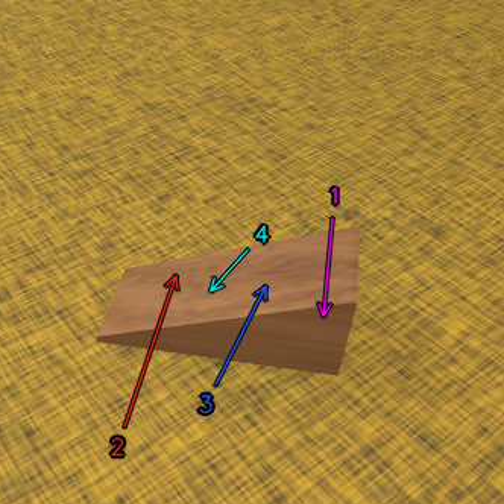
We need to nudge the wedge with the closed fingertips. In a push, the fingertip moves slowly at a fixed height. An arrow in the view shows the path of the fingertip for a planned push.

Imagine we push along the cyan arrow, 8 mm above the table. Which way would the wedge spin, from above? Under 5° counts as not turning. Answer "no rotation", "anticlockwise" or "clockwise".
anticlockwise
